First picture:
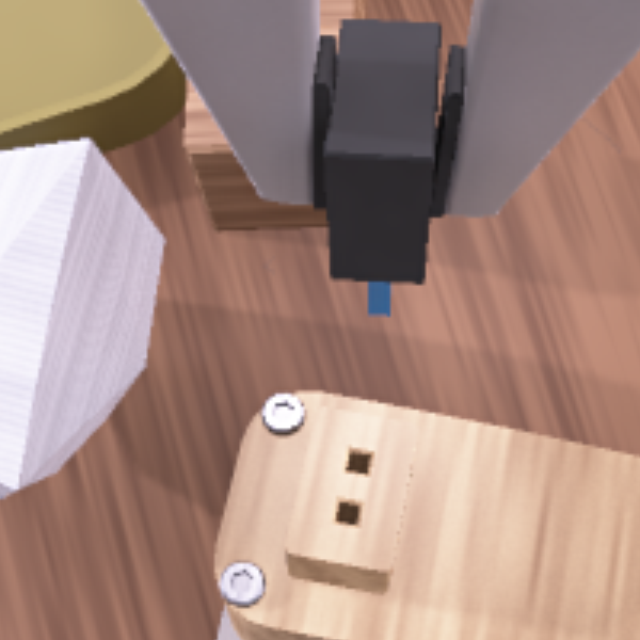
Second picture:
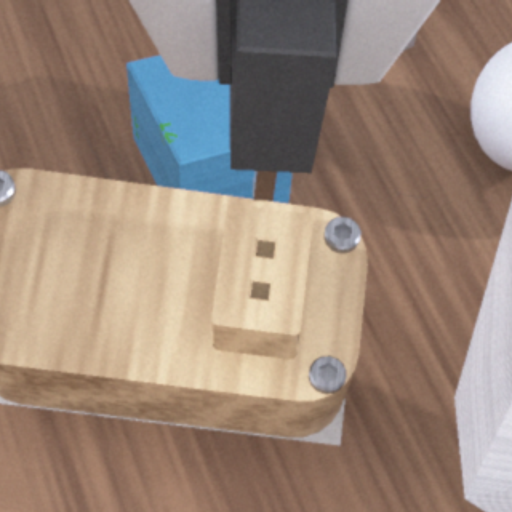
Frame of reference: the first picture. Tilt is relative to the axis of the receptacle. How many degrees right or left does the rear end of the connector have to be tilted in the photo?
2.2° right.
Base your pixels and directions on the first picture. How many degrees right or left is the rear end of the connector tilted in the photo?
2.2° left.
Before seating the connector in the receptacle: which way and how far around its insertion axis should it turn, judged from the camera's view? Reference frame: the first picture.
clockwise 7.4°
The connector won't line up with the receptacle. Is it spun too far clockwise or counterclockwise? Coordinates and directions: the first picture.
It's spun 7.4° too far counterclockwise.
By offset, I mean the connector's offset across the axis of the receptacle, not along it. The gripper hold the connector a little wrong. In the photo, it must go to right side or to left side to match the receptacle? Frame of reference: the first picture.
Left side
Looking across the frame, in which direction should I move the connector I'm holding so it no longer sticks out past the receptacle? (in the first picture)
To the left.
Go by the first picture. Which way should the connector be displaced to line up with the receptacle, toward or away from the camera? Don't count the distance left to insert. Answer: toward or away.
toward
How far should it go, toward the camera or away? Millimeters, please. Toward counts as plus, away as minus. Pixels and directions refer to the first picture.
+7.8 mm
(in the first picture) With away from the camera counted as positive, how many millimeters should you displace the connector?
-7.8 mm
